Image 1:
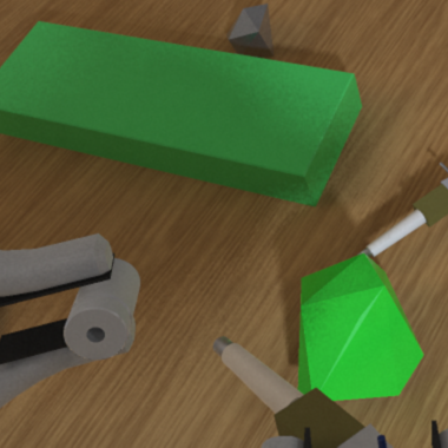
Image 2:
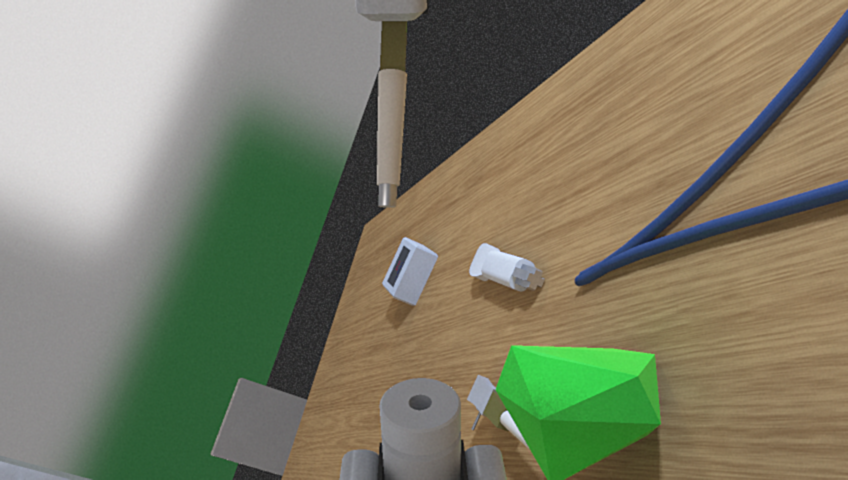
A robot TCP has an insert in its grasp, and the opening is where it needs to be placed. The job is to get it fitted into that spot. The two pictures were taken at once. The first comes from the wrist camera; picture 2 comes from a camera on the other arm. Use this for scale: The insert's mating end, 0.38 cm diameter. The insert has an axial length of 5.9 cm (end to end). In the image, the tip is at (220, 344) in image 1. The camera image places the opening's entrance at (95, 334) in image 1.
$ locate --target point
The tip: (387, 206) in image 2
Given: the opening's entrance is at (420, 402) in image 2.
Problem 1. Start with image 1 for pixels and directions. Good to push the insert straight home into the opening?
No. Tilt the insert's tail end 29° left and 9° to the far side, pivoting on its tip. Shift the insert 27 mm left and 18 mm to the far side. Then slide it straight in.
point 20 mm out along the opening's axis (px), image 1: (79, 386)
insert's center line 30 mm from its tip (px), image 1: (303, 416)
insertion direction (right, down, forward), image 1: [-0.15, -0.34, 0.93]
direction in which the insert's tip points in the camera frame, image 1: [-0.63, -0.26, 0.74]
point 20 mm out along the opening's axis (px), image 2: (417, 308)
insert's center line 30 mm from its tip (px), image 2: (393, 65)
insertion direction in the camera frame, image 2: [0.02, 0.90, 0.44]
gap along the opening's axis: 25 mm
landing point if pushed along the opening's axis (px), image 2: (392, 309)
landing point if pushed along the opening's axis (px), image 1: (222, 285)

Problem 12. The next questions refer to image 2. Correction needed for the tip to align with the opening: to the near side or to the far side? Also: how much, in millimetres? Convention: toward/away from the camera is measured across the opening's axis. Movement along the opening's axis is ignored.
near side, 32 mm

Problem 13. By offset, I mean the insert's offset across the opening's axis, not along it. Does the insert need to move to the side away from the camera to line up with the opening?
No
